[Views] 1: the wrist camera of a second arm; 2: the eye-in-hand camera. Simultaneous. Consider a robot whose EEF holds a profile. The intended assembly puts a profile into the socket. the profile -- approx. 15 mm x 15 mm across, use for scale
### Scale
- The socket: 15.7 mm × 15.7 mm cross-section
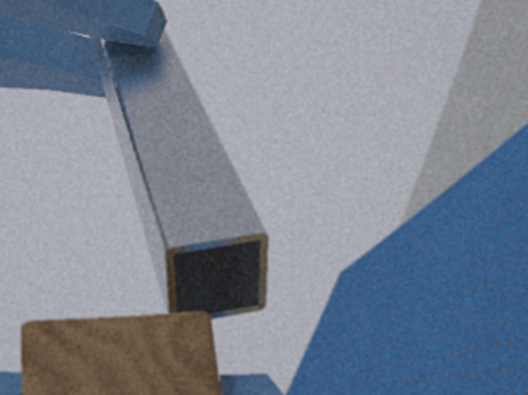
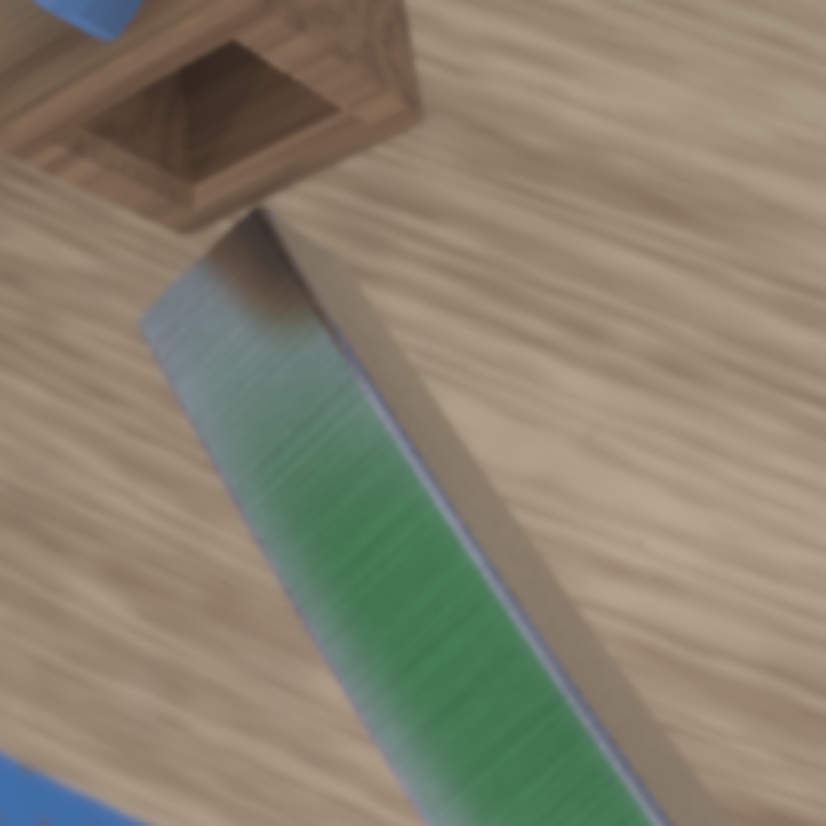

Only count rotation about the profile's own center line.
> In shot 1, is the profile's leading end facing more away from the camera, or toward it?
Toward

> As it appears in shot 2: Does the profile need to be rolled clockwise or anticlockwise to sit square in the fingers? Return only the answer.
Clockwise
